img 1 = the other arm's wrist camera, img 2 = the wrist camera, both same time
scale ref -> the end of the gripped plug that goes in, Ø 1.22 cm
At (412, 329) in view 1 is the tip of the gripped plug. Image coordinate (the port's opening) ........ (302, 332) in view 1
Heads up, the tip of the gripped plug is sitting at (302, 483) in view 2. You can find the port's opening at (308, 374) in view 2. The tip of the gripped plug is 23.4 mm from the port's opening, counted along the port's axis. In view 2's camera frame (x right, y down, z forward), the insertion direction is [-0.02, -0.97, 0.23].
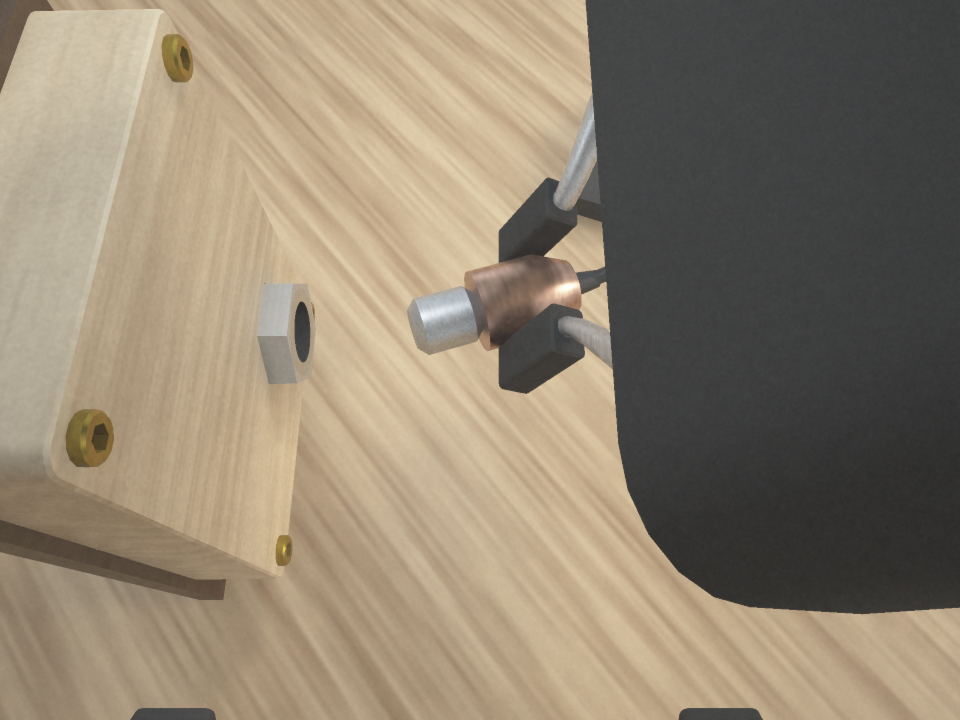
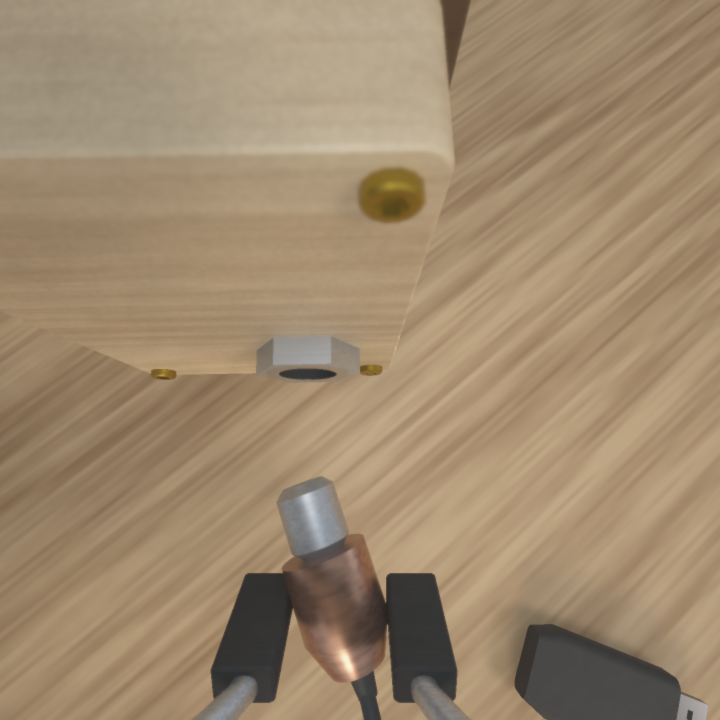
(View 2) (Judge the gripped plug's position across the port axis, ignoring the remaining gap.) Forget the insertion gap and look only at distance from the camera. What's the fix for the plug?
Move it away from the camera.

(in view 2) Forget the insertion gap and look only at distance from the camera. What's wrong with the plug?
Too close to the camera.

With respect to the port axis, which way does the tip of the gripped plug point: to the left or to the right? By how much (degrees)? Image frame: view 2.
Left, 18°
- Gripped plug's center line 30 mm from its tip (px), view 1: (547, 292)
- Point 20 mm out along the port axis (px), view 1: (397, 330)
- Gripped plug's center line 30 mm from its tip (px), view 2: (349, 633)
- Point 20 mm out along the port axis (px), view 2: (307, 466)
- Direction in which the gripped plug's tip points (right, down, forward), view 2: [-0.33, -0.93, 0.17]
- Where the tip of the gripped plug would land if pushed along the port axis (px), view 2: (303, 372)
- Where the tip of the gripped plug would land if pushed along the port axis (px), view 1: (299, 330)
